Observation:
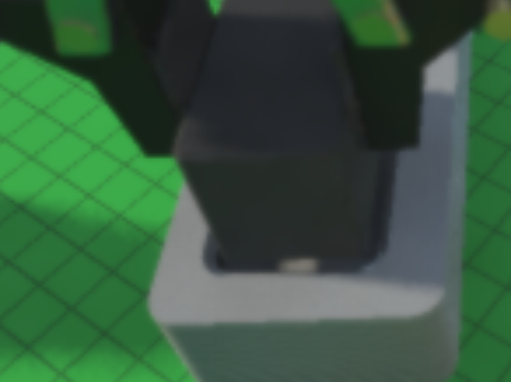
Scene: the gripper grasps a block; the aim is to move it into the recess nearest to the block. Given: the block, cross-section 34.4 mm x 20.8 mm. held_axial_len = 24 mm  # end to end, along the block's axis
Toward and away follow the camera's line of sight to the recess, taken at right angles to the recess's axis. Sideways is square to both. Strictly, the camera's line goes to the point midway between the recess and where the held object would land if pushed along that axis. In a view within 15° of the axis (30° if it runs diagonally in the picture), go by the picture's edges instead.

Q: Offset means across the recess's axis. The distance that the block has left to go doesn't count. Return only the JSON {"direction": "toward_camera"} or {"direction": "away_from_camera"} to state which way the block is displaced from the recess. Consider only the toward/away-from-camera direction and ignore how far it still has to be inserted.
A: {"direction": "toward_camera"}
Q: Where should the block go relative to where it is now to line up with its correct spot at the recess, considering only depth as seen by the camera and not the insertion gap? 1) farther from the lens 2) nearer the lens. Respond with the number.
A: 1
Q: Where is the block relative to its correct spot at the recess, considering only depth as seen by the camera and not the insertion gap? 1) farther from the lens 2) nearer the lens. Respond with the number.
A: 2
